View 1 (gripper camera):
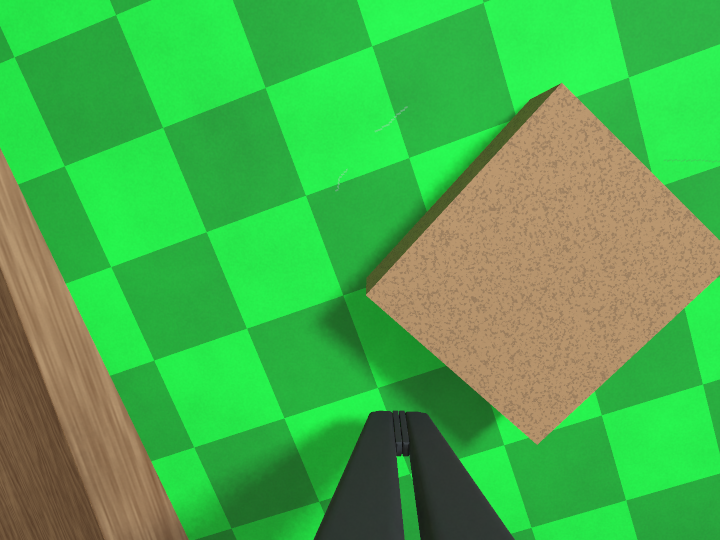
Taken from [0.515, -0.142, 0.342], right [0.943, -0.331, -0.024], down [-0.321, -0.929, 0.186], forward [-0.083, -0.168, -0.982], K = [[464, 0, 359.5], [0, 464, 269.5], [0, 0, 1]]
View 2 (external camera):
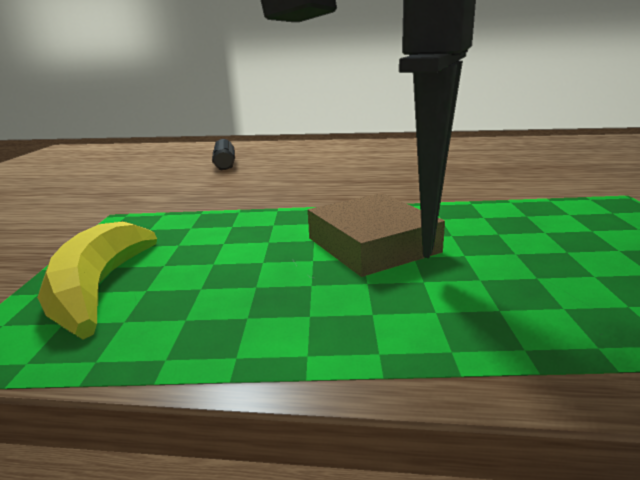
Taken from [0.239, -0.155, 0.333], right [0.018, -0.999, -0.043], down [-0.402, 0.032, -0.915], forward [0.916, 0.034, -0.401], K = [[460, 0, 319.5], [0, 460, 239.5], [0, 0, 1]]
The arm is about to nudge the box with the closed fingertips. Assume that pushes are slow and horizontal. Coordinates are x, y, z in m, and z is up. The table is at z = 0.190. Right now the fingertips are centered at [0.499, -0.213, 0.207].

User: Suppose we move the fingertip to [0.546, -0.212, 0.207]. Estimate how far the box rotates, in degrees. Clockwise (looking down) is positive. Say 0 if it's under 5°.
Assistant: -25
